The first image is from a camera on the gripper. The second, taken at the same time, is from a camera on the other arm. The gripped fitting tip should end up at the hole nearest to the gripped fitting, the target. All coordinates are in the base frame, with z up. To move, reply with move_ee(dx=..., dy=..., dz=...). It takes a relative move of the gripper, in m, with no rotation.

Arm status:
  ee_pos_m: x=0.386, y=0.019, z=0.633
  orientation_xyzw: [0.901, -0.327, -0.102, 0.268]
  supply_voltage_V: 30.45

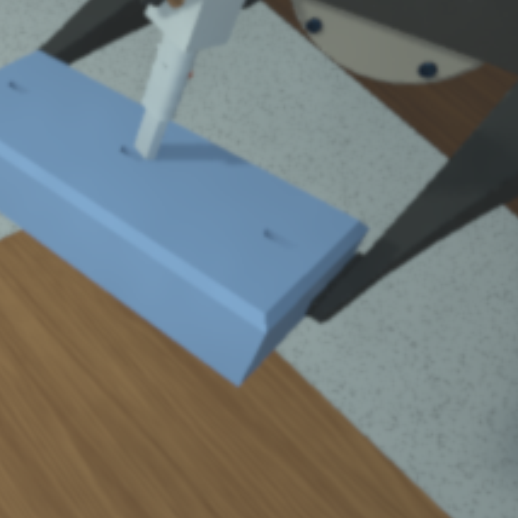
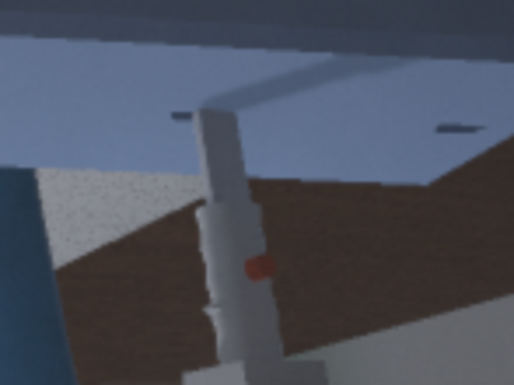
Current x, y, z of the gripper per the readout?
x=0.386, y=0.019, z=0.633
